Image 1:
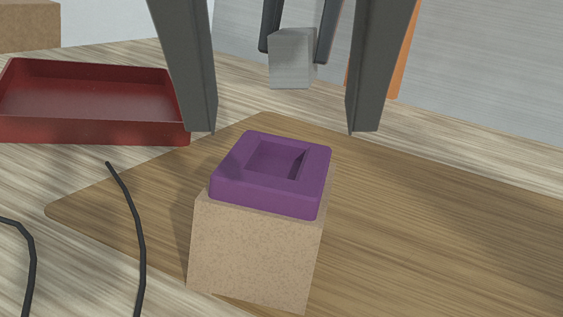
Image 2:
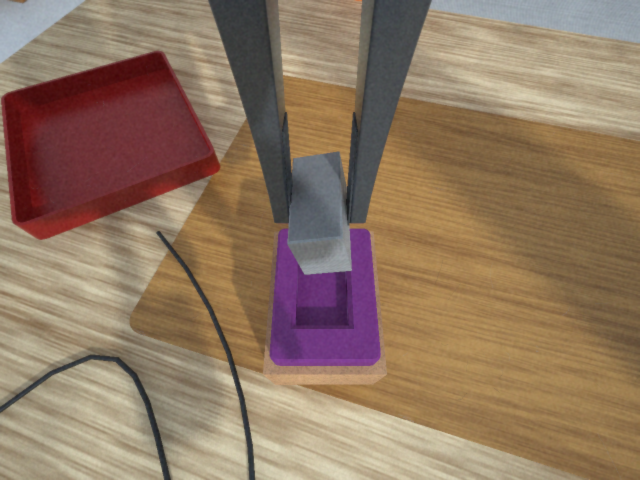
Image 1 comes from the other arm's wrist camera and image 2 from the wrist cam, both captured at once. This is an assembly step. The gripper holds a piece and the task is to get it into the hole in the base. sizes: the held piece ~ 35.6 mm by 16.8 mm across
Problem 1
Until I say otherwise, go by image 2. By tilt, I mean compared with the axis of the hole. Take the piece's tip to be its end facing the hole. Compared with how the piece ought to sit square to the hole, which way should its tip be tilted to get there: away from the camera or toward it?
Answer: Away from the camera
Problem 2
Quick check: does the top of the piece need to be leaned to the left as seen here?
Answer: No.
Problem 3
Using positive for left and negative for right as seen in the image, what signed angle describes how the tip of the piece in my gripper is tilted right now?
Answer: -12°
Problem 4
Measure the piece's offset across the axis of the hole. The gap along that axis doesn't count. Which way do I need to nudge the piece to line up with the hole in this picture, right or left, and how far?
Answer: Left, 1.9 mm
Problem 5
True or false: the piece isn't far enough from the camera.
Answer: False
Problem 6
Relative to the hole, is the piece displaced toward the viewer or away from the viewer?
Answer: Away from the viewer
